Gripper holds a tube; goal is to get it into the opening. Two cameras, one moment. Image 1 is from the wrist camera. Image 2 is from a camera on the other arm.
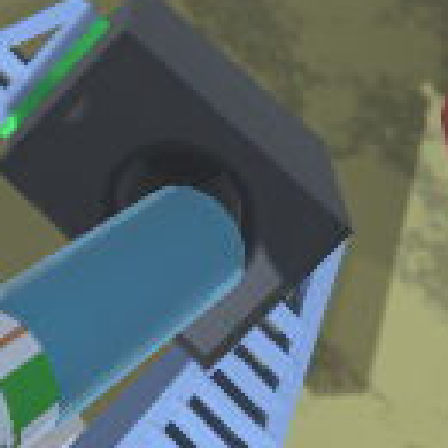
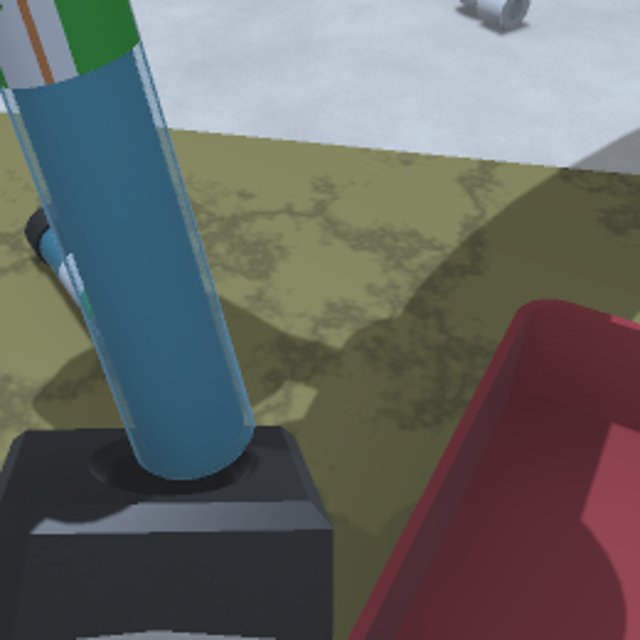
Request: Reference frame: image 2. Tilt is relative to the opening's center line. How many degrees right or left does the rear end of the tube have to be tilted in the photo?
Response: 15° right.
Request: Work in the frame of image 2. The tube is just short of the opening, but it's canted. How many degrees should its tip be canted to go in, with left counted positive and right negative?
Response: +15°
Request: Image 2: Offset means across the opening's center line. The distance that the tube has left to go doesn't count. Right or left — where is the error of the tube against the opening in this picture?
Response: Right
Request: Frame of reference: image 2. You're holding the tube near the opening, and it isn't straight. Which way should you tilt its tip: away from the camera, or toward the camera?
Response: toward
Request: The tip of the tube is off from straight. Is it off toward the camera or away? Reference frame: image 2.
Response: away
